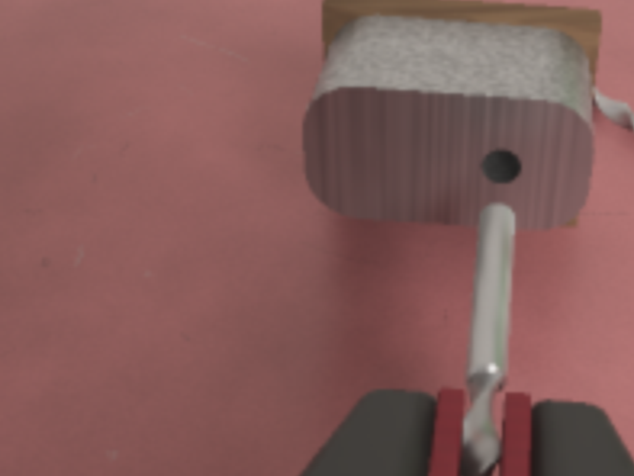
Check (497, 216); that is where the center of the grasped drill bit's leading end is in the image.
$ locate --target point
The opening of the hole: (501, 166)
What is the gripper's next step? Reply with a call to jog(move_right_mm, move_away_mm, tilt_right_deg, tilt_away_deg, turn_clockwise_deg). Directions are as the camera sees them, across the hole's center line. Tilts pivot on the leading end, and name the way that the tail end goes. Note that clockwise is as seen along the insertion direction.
jog(0.1, 0.0, 0, 0, 0)
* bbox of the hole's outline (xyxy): [481, 149, 521, 183]
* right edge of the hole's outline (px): (521, 168)
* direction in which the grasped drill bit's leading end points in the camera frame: [0.02, -0.60, 0.80]
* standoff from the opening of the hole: 11.2 mm
